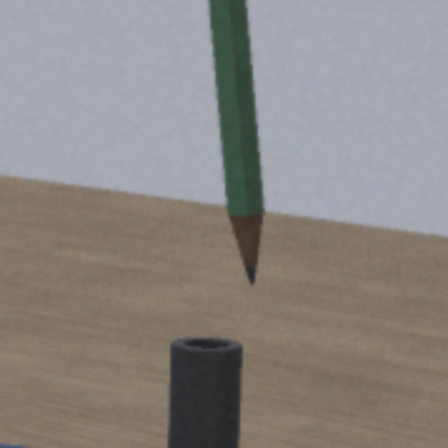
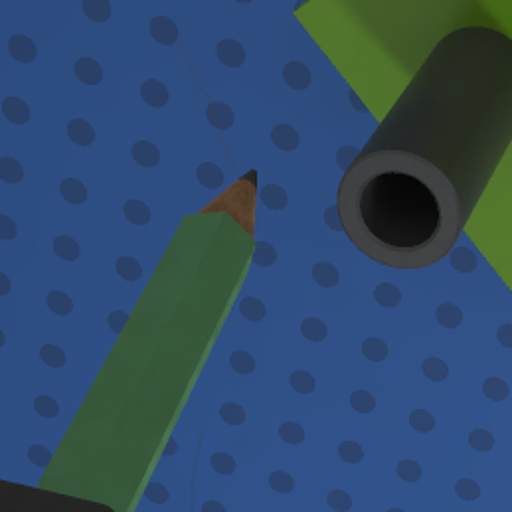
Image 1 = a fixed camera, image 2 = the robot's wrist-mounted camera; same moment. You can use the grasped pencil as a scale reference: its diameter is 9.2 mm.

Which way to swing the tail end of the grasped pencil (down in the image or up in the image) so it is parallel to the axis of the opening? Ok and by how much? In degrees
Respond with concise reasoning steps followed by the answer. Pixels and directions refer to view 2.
Leading end at (253, 172)
50 mm back along its center line: (123, 426)
If it were straight, that would be at (90, 371)
The difference has a component of 56.4 px down in the image
At about 9.53 px/mm, that's 56.4 / 9.53 = 5.9 mm
Its tail end leans asin(5.9 / 50) = 7° that way, so its leading end points up in the image
Answer: Up, 7°
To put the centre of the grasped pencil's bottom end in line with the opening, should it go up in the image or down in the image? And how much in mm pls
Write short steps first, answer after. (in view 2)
Leading end at (253, 172), opening at (398, 211)
Gap along the axis ≈ 11.1 mm
Pushed straight in, it lands at (281, 138)
Its miss has a component of 70.2 px up in the image
Scale that way ≈ 7.91 px/mm
Offset = 70.2 / 7.91 = 8.9 mm
Answer: Down, 8.9 mm
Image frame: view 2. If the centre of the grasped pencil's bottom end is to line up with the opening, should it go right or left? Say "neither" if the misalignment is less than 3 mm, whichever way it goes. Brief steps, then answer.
Leading end at (253, 172), opening at (398, 211)
Gap along the axis ≈ 11.1 mm
Pushed straight in, it lands at (281, 138)
Its miss has a component of 108.2 px left
Scale that way ≈ 8.09 px/mm
Offset = 108.2 / 8.09 = 13.4 mm
Answer: Right
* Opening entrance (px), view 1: (206, 343)
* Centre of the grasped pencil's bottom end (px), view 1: (252, 284)
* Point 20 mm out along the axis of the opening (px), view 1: (209, 252)
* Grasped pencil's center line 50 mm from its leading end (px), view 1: (232, 59)
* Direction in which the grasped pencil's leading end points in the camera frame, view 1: [0.10, 0.98, 0.19]
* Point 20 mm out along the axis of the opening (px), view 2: (355, 280)
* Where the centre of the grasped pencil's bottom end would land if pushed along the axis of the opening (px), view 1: (250, 333)
